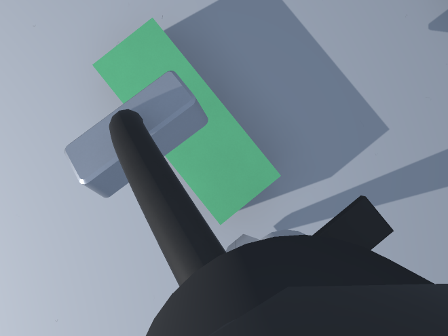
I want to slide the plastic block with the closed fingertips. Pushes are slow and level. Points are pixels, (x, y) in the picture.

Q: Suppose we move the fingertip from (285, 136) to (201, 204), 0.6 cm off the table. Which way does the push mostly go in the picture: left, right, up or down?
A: left

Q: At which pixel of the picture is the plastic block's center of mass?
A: (187, 122)

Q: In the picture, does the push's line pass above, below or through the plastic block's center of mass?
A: Below it

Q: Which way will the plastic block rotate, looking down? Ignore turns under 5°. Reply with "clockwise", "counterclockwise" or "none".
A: clockwise
